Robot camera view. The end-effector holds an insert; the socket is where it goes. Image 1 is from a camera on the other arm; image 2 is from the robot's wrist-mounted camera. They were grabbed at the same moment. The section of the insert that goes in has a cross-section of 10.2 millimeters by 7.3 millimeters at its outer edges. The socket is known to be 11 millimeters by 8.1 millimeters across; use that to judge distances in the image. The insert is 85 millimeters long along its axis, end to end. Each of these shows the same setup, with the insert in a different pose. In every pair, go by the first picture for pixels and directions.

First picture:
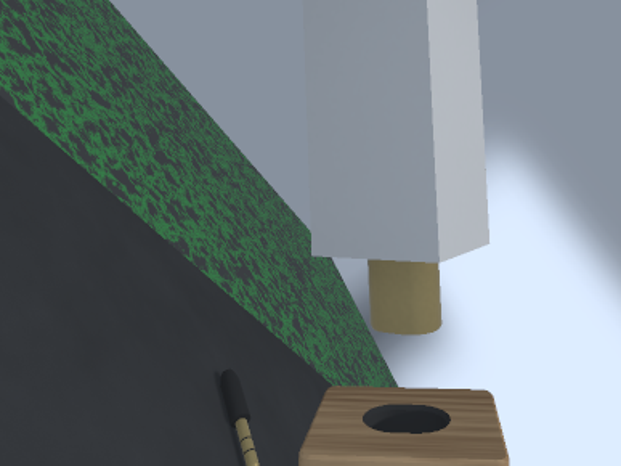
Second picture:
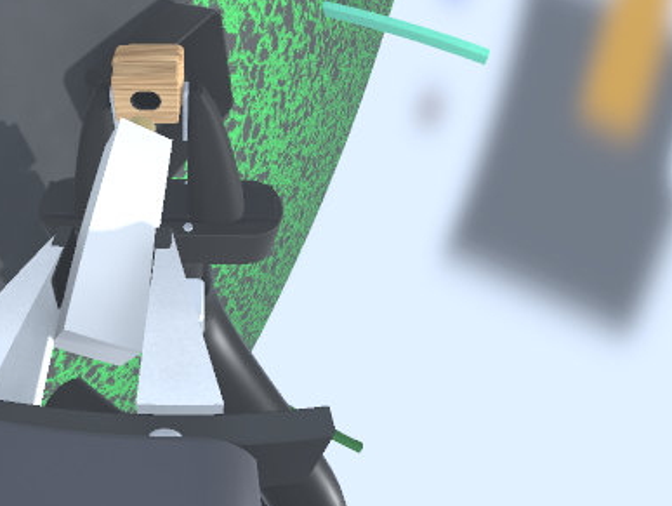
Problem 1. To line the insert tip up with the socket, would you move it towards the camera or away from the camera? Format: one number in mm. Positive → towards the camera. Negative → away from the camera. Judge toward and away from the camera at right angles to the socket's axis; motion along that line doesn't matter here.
-1.5

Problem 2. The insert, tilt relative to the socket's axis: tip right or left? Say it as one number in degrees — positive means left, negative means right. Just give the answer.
-3

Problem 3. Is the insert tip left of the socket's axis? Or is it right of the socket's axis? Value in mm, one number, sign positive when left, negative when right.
0.2

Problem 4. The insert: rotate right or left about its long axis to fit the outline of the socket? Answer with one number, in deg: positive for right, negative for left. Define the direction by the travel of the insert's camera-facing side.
28
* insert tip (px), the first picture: (406,326)

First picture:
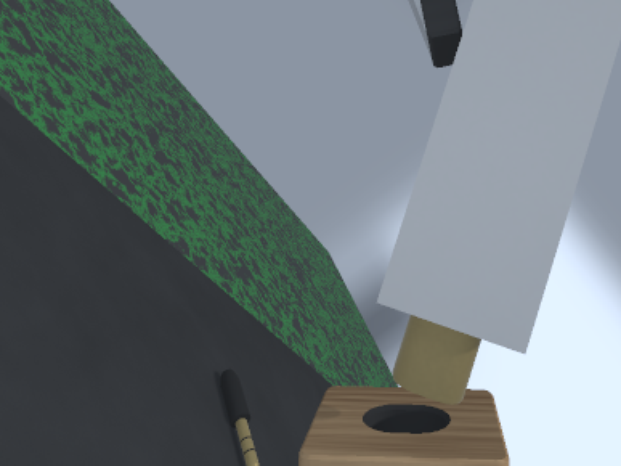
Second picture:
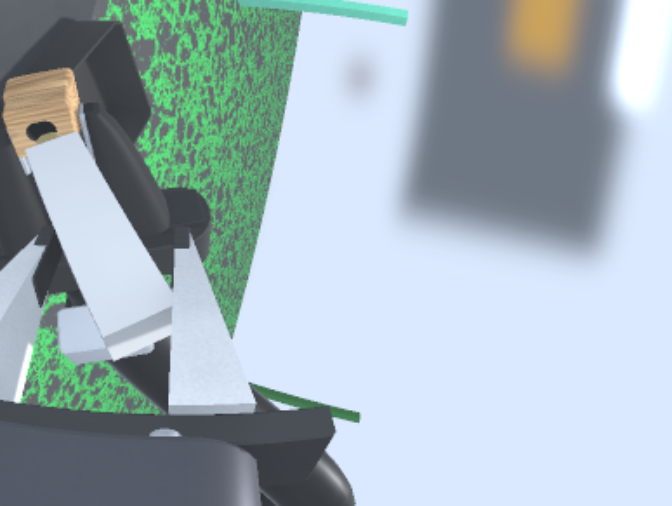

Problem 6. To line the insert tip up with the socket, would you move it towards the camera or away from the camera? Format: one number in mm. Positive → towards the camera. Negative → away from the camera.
-1.6

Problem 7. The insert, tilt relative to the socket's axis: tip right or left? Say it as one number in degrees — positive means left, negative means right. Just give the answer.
17

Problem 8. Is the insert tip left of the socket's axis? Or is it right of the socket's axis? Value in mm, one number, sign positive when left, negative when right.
-2.7

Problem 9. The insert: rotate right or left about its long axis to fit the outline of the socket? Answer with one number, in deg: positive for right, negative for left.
2
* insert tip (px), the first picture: (426,388)

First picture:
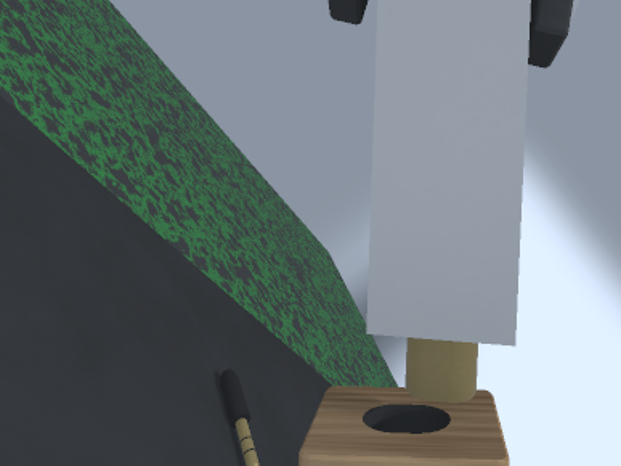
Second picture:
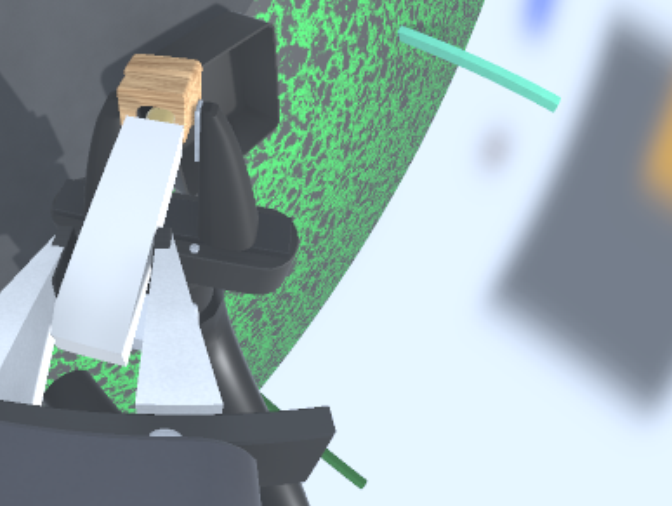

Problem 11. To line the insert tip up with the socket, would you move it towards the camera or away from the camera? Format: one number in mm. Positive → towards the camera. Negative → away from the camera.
3.1

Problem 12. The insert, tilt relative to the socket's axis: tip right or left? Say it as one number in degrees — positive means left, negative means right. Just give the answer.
2

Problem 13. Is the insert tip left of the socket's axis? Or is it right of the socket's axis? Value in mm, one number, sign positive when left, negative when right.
-4.7

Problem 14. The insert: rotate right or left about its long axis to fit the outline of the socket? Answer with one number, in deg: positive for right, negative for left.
4
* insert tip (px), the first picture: (440,389)

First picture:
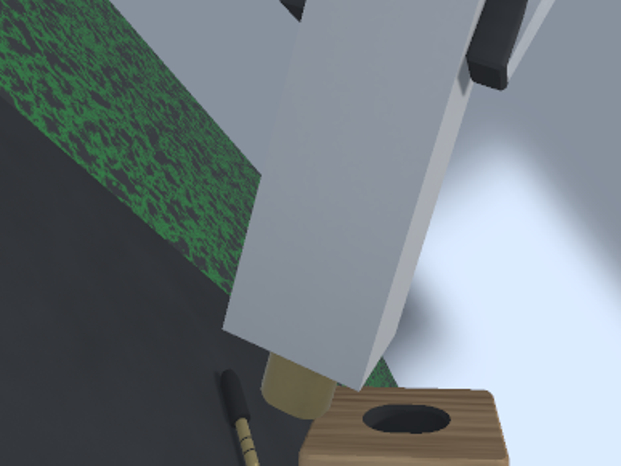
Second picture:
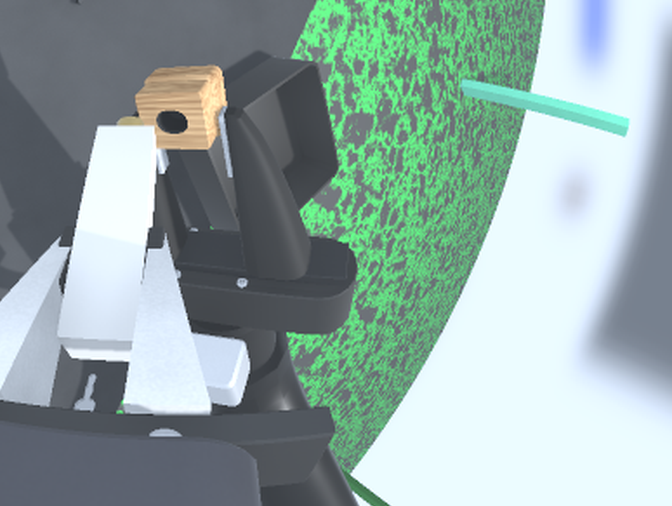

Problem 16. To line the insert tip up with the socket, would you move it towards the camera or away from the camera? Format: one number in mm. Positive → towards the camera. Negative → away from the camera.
2.4

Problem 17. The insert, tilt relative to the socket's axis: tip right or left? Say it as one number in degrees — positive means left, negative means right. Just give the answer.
14

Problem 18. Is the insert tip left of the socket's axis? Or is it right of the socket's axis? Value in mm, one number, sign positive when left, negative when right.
15.5

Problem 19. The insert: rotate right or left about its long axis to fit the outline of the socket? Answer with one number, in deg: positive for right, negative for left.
12
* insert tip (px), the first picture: (295,397)

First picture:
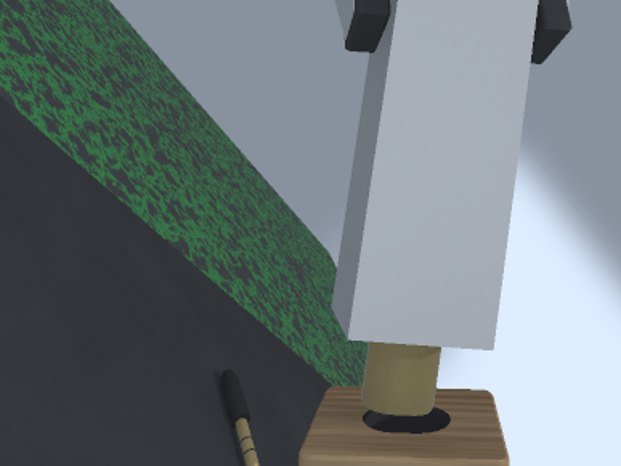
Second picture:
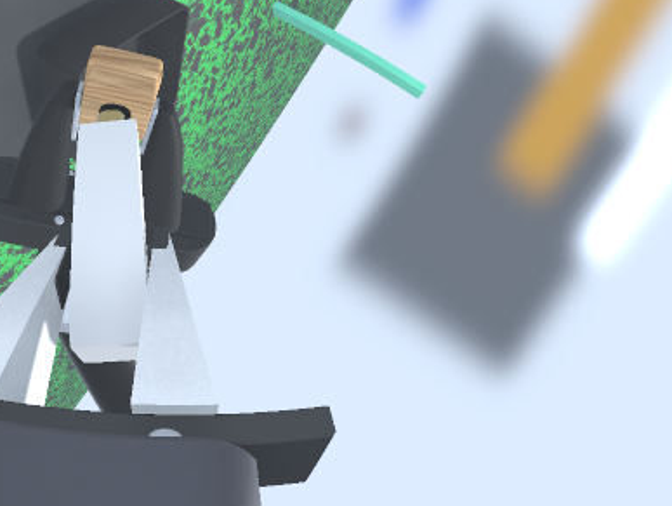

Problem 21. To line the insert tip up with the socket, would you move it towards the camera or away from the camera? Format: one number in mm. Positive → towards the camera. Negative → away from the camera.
-0.5

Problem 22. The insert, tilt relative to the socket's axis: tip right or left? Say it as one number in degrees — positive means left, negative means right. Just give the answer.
8

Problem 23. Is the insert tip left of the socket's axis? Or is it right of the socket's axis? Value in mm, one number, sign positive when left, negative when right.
1.4

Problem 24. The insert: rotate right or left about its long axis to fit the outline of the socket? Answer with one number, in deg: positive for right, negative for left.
-17
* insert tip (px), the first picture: (396,404)

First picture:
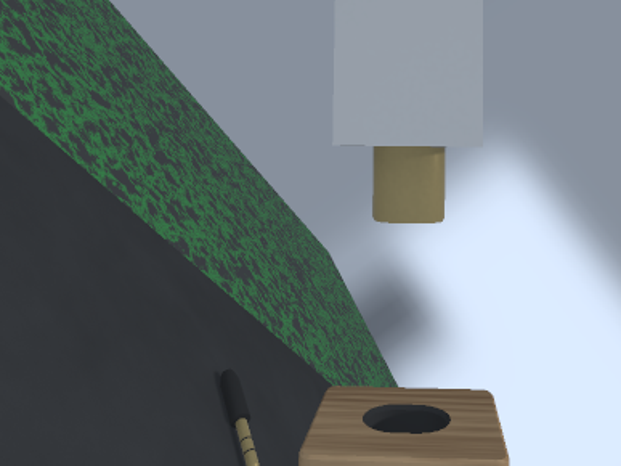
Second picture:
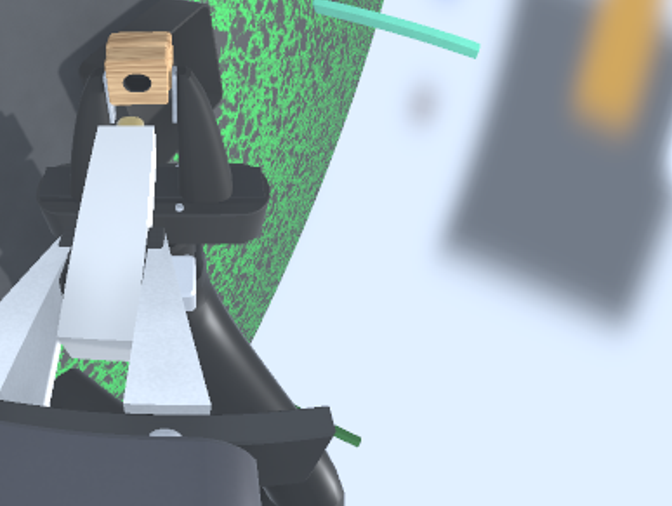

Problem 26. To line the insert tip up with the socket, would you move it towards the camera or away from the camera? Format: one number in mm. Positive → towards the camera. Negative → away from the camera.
0.0

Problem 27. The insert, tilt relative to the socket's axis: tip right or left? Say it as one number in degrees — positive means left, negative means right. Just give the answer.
0

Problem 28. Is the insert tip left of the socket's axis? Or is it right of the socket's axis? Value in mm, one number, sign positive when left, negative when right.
0.0

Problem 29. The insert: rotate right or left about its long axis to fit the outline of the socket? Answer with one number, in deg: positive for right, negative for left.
0
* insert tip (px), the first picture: (408,220)
